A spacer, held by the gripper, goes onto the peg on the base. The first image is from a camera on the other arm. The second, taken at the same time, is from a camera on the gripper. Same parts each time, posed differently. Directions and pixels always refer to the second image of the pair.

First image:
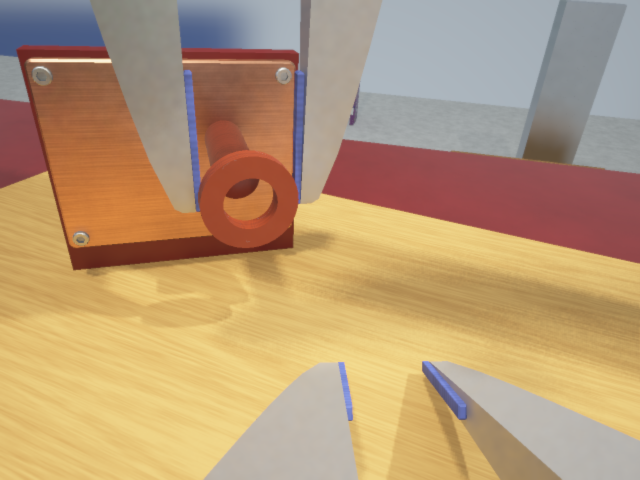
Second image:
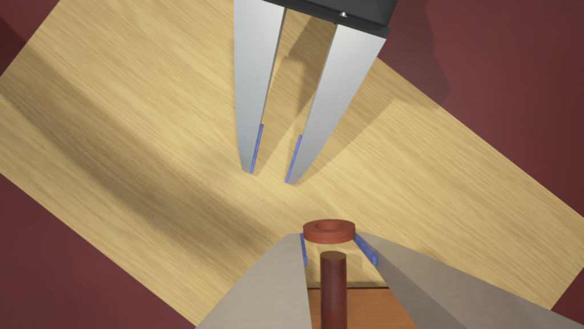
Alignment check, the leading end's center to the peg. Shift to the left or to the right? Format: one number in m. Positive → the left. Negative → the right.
-0.0022
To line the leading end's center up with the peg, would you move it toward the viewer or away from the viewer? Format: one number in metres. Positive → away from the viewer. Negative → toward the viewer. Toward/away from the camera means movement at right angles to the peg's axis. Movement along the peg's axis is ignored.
-0.0018
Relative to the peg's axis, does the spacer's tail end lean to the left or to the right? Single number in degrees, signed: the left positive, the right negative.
2.8
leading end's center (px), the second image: (329, 235)

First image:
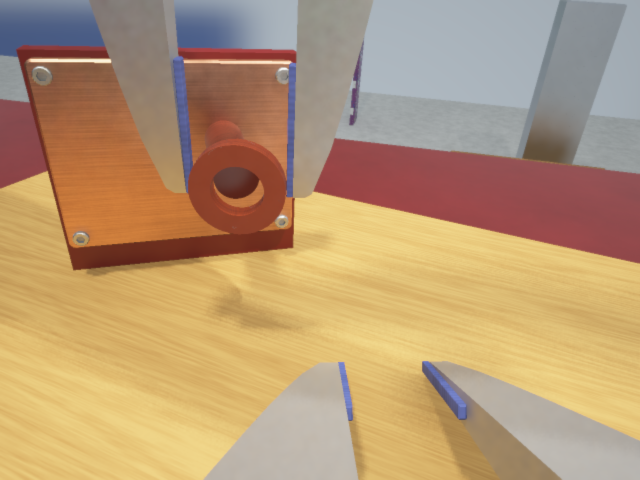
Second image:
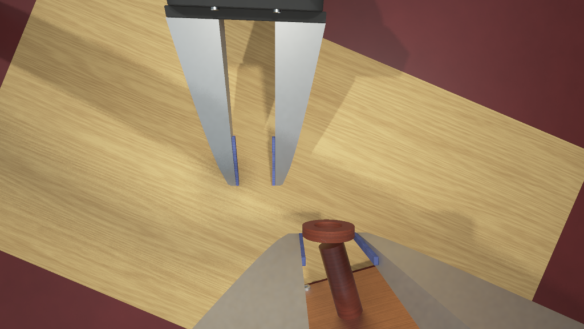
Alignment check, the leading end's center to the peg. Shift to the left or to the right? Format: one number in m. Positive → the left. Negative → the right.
-0.0003
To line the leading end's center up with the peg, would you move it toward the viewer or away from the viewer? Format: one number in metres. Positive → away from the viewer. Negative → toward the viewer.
0.0000
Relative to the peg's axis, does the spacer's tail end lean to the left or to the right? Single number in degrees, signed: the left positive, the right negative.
-15.0
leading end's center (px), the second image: (328, 235)

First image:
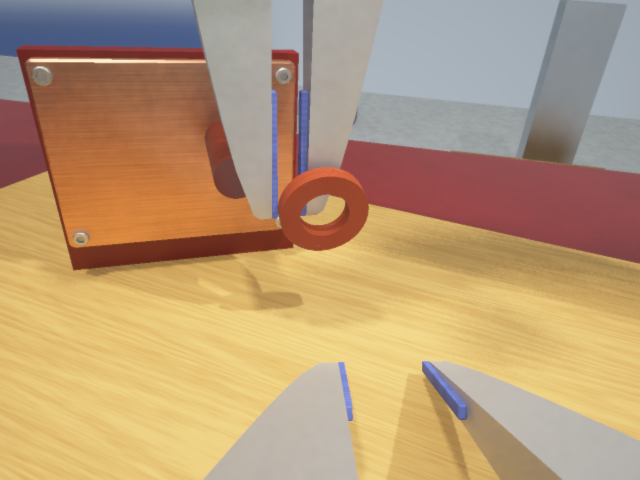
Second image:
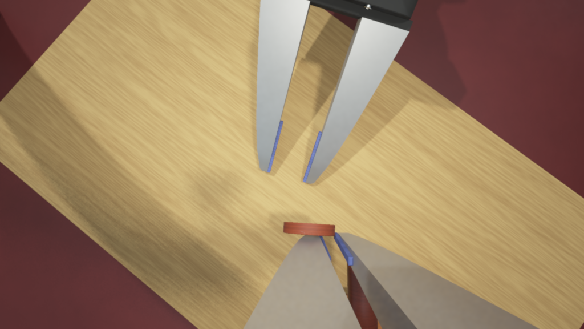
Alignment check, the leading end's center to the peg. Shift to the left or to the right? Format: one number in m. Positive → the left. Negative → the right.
-0.0305
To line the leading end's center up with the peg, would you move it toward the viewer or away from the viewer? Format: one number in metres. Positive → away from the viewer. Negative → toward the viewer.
-0.0050
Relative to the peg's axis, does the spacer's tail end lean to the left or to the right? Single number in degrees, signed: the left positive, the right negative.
-2.8
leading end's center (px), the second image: (308, 234)

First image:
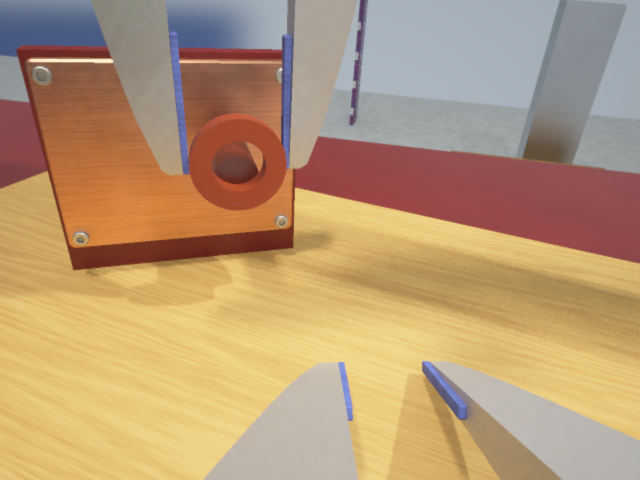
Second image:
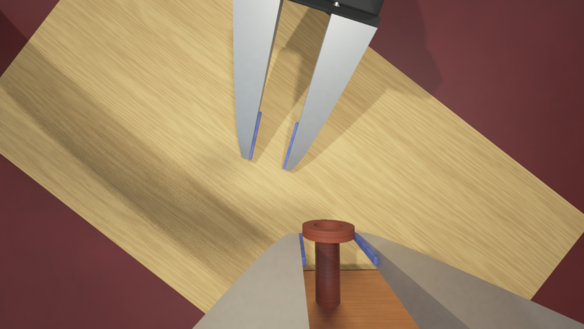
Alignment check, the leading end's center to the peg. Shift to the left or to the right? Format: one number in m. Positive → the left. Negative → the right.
0.0006
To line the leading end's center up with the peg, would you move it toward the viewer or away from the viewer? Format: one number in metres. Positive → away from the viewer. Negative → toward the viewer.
0.0068
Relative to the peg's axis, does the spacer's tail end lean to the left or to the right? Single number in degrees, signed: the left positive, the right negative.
-1.2
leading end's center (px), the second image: (328, 235)

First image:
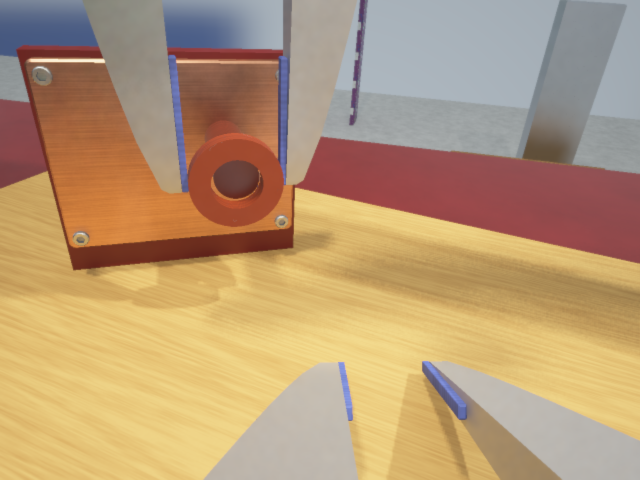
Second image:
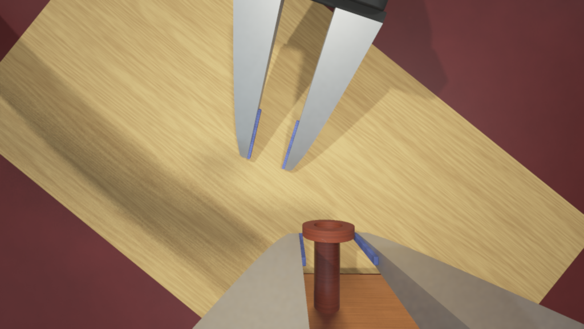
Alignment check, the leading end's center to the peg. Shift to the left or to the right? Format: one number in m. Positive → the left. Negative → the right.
0.0007
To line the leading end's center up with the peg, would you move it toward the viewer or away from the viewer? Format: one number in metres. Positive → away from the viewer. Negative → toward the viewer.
0.0002
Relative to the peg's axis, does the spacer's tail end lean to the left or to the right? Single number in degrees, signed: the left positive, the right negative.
0.2
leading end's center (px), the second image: (328, 235)
